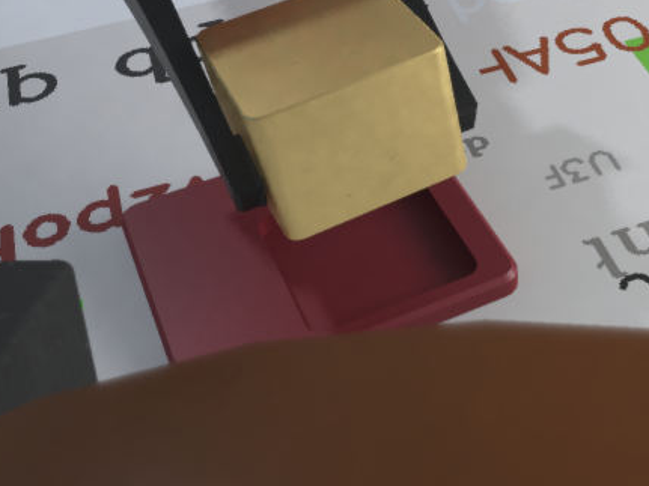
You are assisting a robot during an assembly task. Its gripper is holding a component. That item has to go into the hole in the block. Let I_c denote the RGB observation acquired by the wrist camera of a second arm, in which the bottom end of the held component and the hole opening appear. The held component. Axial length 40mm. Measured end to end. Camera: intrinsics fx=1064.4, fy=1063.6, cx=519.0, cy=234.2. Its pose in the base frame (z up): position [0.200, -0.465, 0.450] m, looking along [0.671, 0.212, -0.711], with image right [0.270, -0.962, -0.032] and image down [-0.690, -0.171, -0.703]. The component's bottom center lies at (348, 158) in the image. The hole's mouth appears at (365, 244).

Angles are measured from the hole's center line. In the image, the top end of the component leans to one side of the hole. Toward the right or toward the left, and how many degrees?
Toward the left, 4°
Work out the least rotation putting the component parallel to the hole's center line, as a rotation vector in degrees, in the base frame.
[6, -3, 0]
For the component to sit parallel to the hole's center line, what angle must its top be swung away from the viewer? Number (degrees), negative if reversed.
-5
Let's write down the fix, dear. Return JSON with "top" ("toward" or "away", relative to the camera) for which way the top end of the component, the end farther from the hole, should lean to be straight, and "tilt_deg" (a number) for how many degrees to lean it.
{"top": "toward", "tilt_deg": 5}
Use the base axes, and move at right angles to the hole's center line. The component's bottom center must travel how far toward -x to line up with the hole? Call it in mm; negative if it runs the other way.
0
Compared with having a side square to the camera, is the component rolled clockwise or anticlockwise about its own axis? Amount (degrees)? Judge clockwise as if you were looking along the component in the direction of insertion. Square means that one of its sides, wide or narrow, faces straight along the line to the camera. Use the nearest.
Anticlockwise, 12°
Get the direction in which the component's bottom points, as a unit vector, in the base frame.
[-0.04, -0.11, -0.99]
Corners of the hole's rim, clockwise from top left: (254, 220), (412, 164), (482, 270), (310, 337)
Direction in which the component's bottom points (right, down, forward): [0.12, 0.75, 0.65]
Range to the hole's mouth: 33.9 cm
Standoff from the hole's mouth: 36 mm
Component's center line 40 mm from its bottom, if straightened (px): (326, 44)
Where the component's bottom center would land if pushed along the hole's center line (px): (365, 244)
